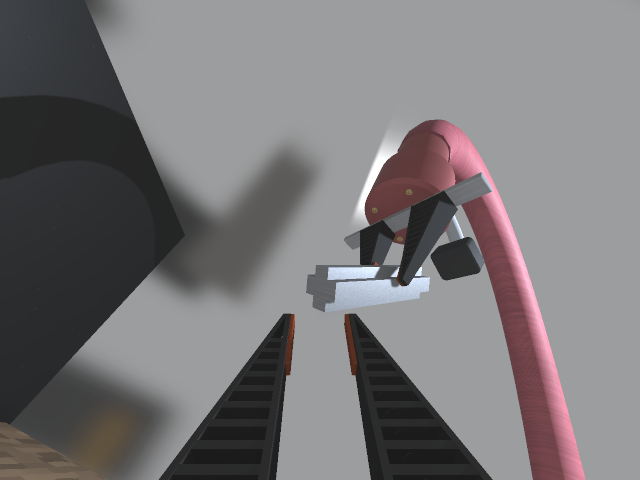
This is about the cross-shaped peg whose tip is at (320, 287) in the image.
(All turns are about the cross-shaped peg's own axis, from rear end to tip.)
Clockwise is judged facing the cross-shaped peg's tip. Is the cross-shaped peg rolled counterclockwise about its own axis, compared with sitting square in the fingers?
no
